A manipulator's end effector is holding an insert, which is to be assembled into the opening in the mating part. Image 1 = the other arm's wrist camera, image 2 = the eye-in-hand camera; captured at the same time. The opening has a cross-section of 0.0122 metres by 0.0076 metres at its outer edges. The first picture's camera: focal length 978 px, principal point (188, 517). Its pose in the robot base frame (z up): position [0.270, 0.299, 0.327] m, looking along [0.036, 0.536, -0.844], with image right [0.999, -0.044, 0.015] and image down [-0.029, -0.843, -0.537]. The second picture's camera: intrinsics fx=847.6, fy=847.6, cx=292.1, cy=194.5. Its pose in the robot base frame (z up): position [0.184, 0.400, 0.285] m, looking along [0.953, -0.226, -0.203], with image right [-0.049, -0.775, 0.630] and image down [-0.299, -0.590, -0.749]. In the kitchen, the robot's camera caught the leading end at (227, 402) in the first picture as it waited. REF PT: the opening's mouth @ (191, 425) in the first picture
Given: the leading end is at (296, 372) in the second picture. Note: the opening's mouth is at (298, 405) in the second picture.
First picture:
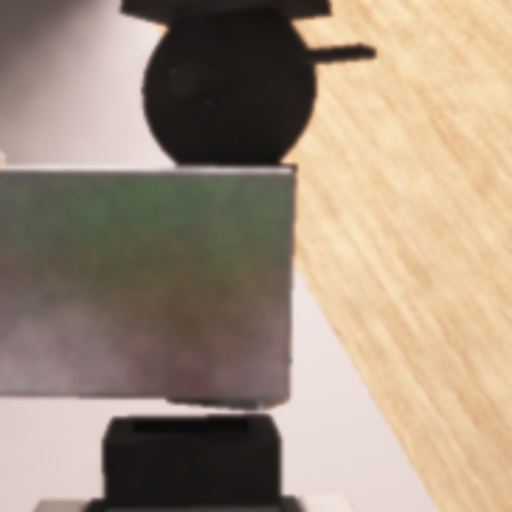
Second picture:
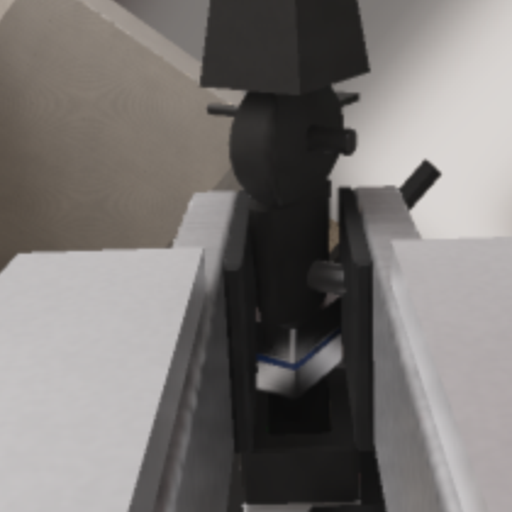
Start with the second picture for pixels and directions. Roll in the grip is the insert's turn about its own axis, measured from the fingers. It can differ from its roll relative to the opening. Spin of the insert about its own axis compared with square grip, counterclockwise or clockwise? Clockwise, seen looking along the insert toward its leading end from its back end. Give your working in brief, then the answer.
Across its leading end, its midline runs from (273, 366) to (320, 379)
Square in the fingers, that would run from (269, 373) to (323, 371)
So it's rolled about 32° clockwise
Answer: clockwise

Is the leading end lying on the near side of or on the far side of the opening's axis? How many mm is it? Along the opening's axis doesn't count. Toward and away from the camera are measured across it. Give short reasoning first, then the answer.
The second picture: leading end at (296, 372), opening at (298, 405)
The first picture: leading end at (227, 402), opening at (191, 425)
Let g be the gap along the axis, d the offset away from the second picture's camera, and s the offset to the right in the second picture
s ≈ -0.1 mm
In the second picture it looks 3.9 mm out along the axis: 0.85 g + 0.52 d = 3.9
In the first picture it looks 3.8 mm across the axis (right is positive): 1.0 d + 0.01 s = 3.8
Solving: g = 2.3 mm, d = 3.8 mm
Answer: 3.8 mm to the far side

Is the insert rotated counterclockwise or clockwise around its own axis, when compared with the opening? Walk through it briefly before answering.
Across its leading end, its midline runs from (273, 366) to (320, 379)
Matched to the opening, that would run from (269, 373) to (323, 371)
So it's rolled about 32° clockwise
Answer: clockwise

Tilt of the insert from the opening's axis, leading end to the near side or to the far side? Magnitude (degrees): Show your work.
Leading end at (296, 372)
30 mm back along its center line: (289, 136)
If it were straight, that would be at (288, 136)
The difference has a component of 0.4 px to the far side
At about 2.08 px/mm, that's 0.4 / 2.08 = 0.2 mm
Its back end leans asin(0.2 / 30) = 0° that way
Answer: 0°
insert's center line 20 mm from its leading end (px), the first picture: (227, 201)
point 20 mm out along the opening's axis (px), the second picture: (292, 250)
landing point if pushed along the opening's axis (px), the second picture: (297, 388)
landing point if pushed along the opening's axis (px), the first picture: (227, 424)
